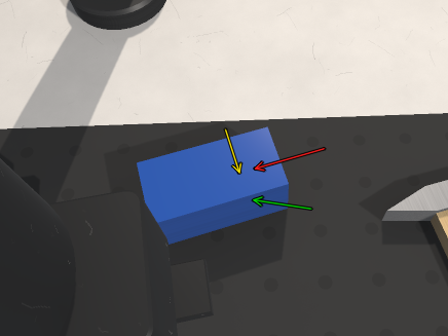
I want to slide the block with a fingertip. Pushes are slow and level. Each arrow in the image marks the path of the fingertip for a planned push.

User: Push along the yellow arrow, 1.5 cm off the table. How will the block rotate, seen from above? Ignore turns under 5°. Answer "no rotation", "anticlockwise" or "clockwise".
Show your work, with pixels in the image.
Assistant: The push goes from (225, 129) to (239, 172).
In the image, it goes mostly down.
The center of mass is at (215, 186). Projected to the push's height, it's at (216, 190).
The push's line passes right of the center of mass.
Pushing down, right of the center of mass, turns it clockwise.
Answer: clockwise
